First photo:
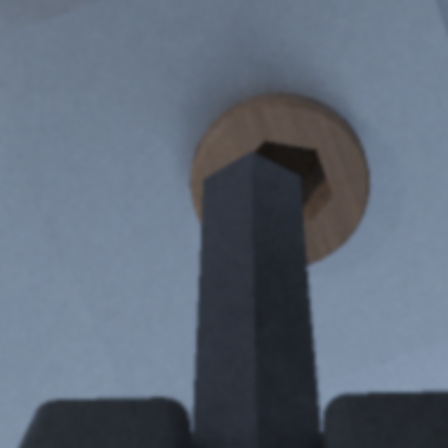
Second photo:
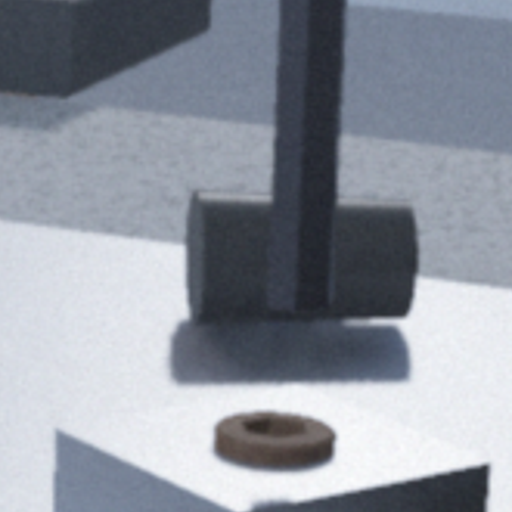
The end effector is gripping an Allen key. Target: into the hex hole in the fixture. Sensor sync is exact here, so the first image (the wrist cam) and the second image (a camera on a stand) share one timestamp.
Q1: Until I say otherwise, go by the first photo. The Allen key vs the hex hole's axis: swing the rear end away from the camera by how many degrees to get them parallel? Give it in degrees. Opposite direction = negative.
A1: 1

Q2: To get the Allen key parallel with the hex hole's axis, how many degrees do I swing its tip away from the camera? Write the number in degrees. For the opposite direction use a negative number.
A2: -1

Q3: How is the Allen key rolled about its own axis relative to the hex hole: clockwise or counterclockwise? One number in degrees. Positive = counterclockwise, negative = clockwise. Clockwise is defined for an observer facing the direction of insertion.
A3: -18

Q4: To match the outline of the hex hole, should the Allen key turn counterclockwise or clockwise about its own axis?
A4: counterclockwise

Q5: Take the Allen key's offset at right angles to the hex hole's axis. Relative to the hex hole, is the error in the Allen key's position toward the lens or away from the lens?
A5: Toward the lens

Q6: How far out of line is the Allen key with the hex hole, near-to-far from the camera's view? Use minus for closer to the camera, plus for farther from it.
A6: -3.8 mm

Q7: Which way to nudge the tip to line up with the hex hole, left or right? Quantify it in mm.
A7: right, 2.3 mm
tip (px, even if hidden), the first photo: (252,202)
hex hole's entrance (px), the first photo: (281,187)
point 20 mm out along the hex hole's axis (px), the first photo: (300,279)
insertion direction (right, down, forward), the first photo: [-0.06, -0.30, 0.95]
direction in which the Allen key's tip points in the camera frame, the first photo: [-0.01, -0.29, 0.96]
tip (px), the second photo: (299,307)
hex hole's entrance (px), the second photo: (275,427)
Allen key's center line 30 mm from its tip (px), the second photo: (311,42)
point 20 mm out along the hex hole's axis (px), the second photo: (284,254)
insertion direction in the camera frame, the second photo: [-0.02, 0.97, 0.25]
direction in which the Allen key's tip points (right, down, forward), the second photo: [-0.02, 0.98, 0.20]
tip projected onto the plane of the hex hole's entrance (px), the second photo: (293,417)
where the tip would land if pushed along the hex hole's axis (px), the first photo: (242,147)
